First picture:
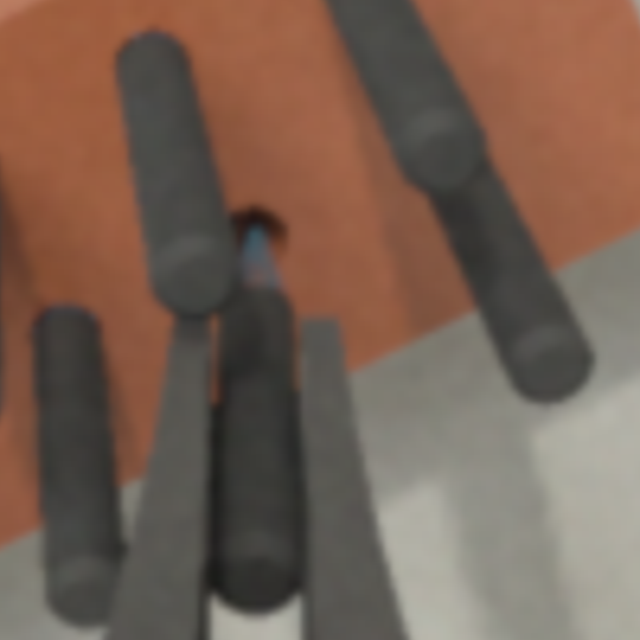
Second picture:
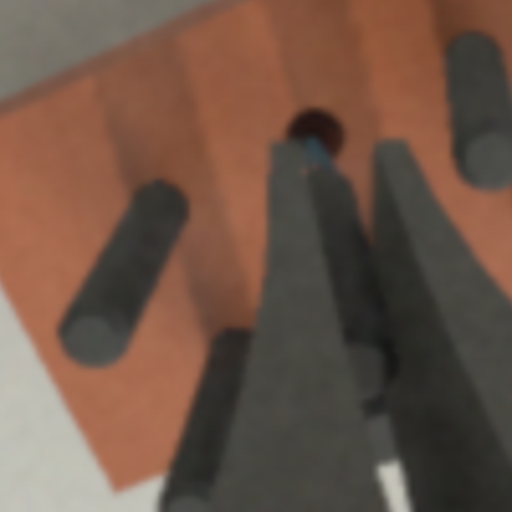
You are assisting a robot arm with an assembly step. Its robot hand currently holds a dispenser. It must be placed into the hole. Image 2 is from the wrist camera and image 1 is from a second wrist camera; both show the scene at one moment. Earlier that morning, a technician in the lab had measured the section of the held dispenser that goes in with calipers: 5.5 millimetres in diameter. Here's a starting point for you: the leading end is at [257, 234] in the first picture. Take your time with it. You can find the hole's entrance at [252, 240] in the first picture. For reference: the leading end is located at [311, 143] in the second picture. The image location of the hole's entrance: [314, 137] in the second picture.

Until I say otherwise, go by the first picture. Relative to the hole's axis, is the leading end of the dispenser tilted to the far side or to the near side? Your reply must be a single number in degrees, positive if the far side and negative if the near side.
+4.6

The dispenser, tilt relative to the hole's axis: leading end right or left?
right

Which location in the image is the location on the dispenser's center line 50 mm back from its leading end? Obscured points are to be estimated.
[255, 556]

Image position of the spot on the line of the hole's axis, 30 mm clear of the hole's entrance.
[302, 429]

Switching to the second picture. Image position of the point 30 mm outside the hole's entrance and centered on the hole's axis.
[294, 225]

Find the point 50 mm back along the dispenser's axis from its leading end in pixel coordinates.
[354, 351]

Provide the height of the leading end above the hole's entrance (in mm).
0.2 mm

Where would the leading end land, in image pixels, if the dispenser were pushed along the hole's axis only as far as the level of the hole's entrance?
[311, 143]

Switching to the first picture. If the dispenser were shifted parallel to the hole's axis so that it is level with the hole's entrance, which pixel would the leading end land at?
[256, 233]
